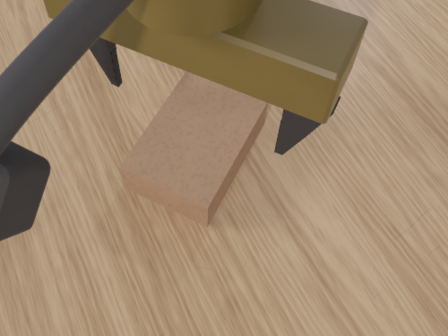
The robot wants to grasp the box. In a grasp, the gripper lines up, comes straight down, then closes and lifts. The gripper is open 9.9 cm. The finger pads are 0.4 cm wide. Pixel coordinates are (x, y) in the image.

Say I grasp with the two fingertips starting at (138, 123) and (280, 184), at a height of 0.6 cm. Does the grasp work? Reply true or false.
true
